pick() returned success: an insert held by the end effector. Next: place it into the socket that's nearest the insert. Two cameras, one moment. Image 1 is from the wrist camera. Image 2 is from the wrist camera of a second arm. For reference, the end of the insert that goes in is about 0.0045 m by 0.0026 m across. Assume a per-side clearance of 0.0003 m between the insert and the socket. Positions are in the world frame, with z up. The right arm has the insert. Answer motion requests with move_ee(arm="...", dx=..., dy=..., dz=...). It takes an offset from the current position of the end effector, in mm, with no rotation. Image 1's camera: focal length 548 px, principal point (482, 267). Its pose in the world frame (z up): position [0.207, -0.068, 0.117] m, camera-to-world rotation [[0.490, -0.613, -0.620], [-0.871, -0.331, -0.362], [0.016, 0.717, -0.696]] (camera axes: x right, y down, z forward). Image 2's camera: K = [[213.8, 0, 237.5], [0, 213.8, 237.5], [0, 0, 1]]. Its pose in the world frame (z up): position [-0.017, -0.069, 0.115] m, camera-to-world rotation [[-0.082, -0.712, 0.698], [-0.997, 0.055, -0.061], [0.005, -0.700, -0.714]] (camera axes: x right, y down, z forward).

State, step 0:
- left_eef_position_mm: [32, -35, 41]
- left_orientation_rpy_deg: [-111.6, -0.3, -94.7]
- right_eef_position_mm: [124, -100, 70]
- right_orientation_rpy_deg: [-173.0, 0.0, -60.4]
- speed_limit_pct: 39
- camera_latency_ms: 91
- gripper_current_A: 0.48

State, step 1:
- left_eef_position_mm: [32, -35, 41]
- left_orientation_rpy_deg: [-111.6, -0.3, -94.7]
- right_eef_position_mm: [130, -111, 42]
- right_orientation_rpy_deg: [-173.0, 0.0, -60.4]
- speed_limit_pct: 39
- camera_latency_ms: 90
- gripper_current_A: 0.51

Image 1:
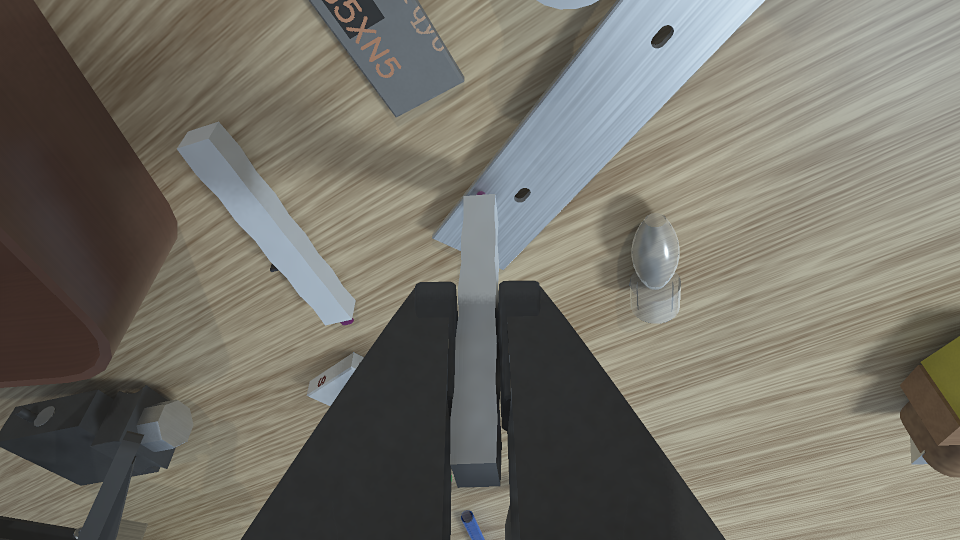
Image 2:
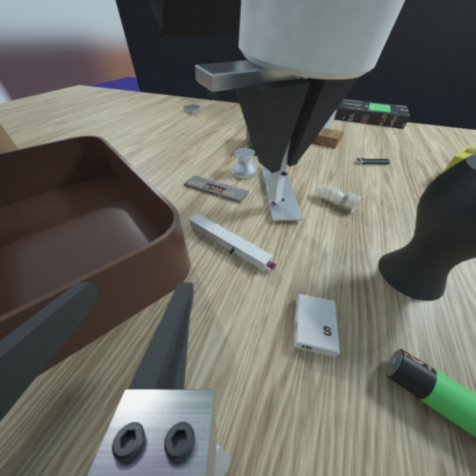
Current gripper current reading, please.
0.51 A
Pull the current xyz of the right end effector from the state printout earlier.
[130, -111, 42]
